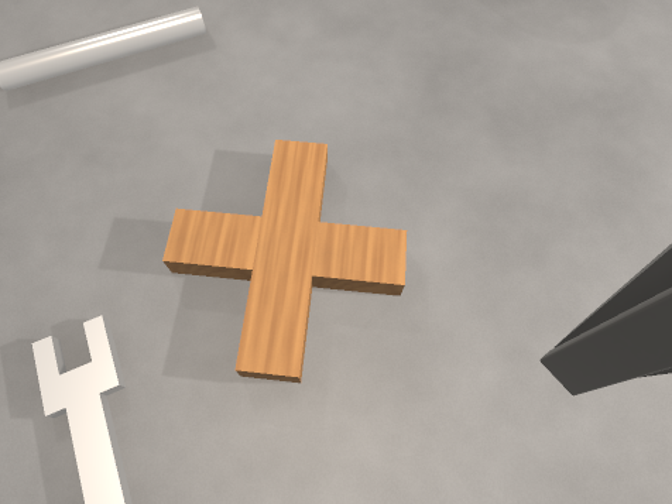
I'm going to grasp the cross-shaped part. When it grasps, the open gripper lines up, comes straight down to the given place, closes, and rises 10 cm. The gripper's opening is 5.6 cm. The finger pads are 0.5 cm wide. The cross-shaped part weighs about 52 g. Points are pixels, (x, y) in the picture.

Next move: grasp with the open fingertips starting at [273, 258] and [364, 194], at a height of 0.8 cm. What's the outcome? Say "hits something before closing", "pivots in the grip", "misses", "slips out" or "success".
hits something before closing
